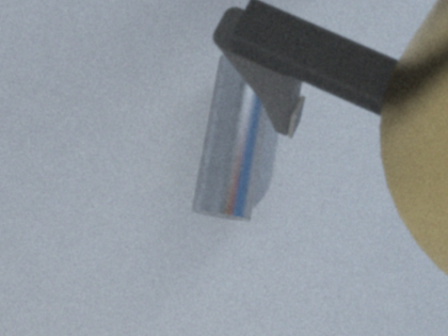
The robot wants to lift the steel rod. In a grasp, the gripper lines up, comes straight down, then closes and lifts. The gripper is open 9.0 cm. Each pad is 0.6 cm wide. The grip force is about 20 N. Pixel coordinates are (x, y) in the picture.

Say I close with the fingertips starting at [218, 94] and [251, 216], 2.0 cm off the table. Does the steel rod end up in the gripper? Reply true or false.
false
